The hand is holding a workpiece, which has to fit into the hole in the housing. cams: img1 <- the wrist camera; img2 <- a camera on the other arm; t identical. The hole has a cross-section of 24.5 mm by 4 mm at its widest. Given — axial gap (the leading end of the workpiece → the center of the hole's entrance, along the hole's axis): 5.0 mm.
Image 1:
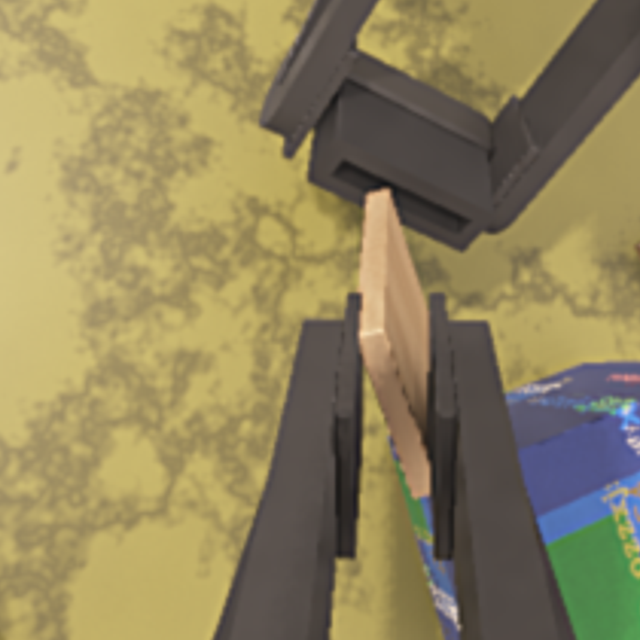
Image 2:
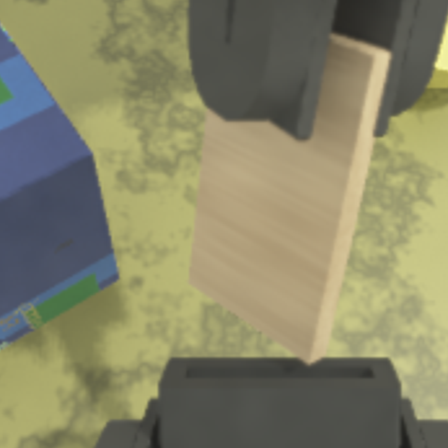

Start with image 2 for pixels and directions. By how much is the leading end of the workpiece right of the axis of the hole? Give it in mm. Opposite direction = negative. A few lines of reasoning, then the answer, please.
Tip at (252, 318), hole at (279, 371)
Gap along the axis ≈ 5.0 mm
Pushed straight in, it lands at (253, 352)
Its miss has a component of 26.4 px left
Scale that way ≈ 7.34 px/mm
Offset = 26.4 / 7.34 = 3.6 mm
Answer: -3.6
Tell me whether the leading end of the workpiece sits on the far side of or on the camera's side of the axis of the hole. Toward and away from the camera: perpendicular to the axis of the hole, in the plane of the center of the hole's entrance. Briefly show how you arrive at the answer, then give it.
Image 2: tip at (252, 318), hole at (279, 371)
Image 1: tip at (399, 256), hole at (402, 198)
Let g be the gap along the axis, d the offset away from image 2's camera, and s the offset to the right in image 2
s ≈ -3.6 mm
In image 2 it looks 7.4 mm out along the axis: 0.92 g + 0.39 d + 0.01 s = 7.4
In image 1 it looks -0.6 mm across the axis (right is positive): -0.51 d - 0.86 s = -0.6
Solving: g = 5.0 mm, d = 7.2 mm
Answer: Far side
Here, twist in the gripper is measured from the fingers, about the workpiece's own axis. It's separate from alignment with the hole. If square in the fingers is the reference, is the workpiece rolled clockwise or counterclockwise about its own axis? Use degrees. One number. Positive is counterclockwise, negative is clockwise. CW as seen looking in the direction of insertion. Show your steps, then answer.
Across its tip, its midline runs from (196, 281) to (317, 360)
Square in the fingers, that would run from (215, 276) to (297, 368)
So it's rolled about 17° counterclockwise
Answer: +17
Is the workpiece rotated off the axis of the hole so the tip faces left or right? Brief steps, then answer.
Tip at (252, 318)
20 mm back along its center line: (274, 186)
If it were straight, that would be at (251, 174)
The difference has a component of 22.8 px right
At about 7.72 px/mm, that's 22.8 / 7.72 = 3.0 mm
Its rear end leans asin(3.0 / 20) = 9° that way, so its tip points left
Answer: Left
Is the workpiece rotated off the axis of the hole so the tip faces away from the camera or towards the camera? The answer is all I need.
Away
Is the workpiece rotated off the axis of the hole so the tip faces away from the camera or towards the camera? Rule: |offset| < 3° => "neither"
Away
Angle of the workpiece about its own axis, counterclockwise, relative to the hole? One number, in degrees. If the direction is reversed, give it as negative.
-42
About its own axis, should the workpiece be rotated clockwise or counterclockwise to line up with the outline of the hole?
Counterclockwise
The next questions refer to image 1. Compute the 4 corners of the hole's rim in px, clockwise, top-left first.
(342, 158), (471, 220), (458, 235), (330, 175)
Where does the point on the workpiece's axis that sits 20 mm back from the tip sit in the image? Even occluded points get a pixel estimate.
(398, 324)
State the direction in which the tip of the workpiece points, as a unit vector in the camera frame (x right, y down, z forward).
[0.00, -0.32, 0.95]
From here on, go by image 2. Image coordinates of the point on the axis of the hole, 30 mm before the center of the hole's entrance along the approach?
(279, 140)
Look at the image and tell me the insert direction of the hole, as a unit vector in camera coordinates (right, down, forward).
[0.00, 0.97, 0.23]
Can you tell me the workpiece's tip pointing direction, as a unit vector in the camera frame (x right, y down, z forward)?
[-0.15, 0.88, 0.46]
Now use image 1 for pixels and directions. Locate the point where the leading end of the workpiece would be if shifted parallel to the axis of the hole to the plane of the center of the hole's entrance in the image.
(399, 234)
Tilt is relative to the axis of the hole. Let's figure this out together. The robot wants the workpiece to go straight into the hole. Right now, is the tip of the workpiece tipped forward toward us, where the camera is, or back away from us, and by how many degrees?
Back away from us, 17 degrees.
